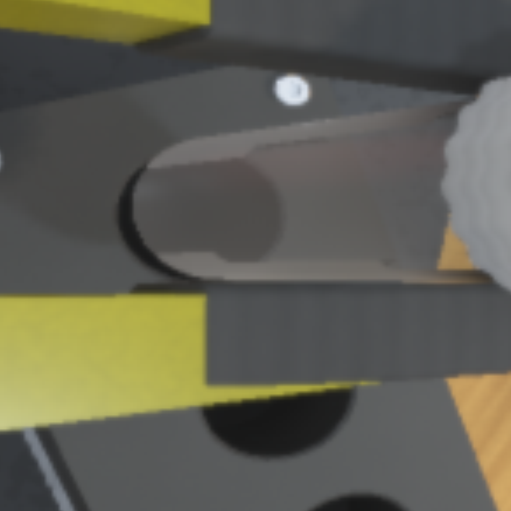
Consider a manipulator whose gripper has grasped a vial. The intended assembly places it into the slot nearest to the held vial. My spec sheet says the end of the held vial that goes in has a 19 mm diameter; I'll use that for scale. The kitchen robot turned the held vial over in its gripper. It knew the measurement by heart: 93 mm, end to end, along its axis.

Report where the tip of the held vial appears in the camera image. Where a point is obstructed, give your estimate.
[216, 208]
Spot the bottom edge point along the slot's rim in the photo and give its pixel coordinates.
[204, 281]
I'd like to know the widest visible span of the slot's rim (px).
164
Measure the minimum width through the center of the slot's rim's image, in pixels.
132
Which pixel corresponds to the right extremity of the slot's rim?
[281, 215]
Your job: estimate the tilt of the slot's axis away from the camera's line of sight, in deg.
9
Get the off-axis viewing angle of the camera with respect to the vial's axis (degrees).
20
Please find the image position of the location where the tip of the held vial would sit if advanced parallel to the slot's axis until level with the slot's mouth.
[182, 210]
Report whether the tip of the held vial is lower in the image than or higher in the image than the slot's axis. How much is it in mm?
0.7 mm higher
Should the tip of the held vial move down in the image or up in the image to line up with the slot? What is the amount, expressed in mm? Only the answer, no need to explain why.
0.7 mm down
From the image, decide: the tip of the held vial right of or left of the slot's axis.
Left
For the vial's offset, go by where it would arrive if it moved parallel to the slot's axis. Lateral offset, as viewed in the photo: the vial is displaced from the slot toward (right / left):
Left
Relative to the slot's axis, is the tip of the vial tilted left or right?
Left
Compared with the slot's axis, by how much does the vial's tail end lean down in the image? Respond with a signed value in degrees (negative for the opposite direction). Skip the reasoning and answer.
-1
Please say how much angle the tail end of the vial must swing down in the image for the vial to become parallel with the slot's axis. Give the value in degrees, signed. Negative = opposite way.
1
